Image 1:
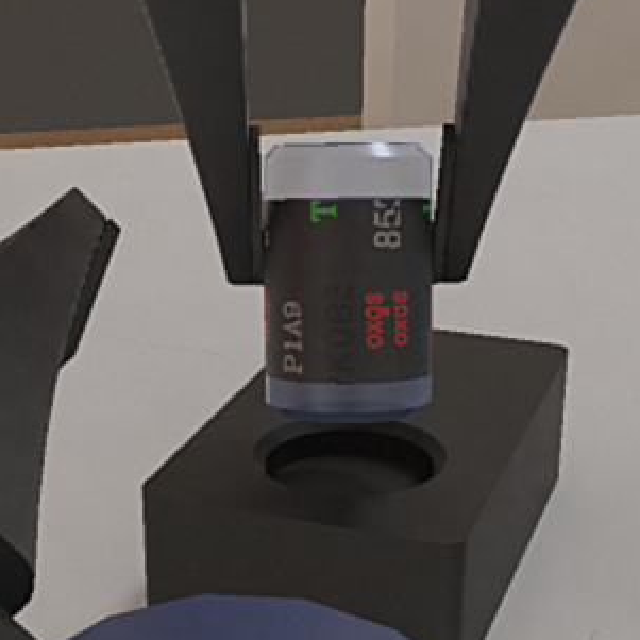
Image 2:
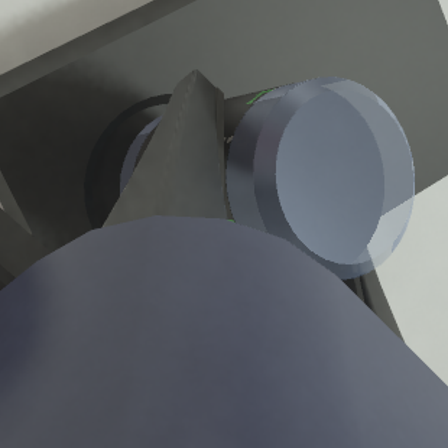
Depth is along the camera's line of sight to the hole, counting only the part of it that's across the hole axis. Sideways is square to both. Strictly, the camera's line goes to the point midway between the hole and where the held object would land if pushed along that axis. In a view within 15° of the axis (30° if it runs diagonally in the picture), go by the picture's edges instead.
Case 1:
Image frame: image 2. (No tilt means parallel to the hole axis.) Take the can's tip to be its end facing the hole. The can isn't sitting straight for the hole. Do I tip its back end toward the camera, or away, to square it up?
Toward

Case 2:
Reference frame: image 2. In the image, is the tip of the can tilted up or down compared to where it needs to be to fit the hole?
down

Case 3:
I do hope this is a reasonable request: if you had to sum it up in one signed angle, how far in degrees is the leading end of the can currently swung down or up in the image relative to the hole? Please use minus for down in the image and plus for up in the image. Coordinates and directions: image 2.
-14°
